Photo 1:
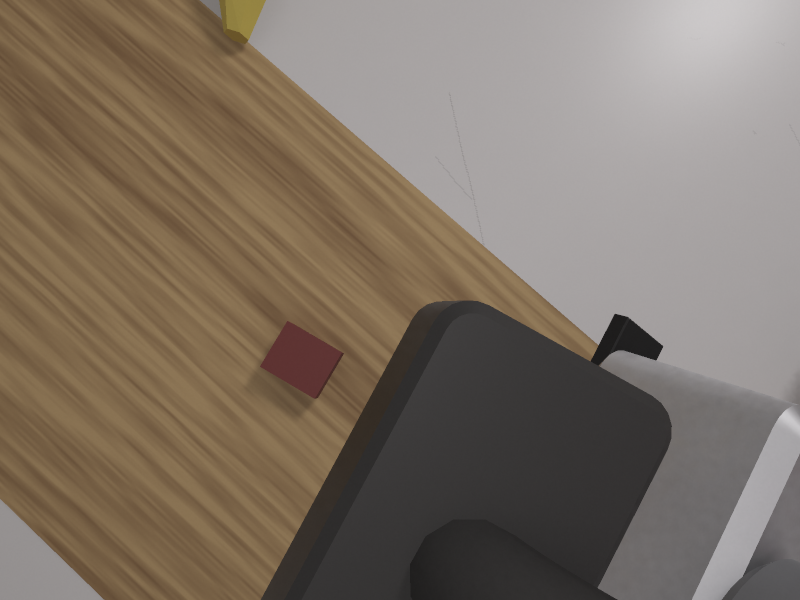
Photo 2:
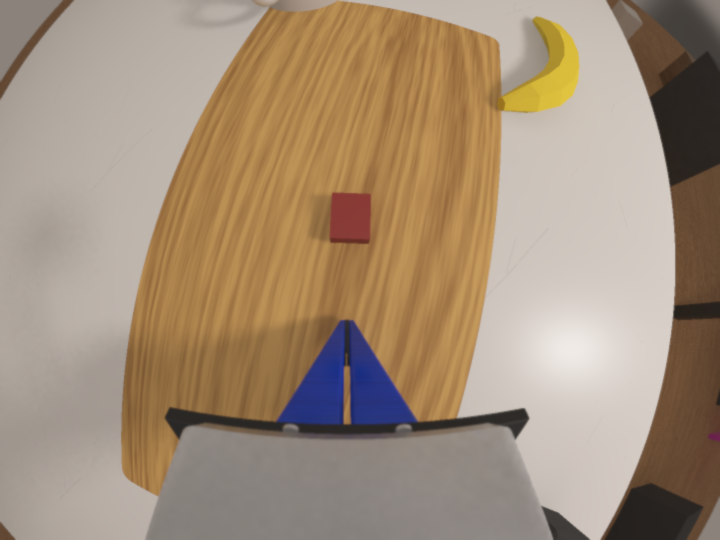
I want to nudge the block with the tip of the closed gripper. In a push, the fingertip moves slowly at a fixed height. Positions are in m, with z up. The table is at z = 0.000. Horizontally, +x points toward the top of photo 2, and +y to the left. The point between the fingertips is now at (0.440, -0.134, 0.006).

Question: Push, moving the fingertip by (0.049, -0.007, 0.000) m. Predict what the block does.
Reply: It slides, and turns counterclockwise by about 10° (seen from above).
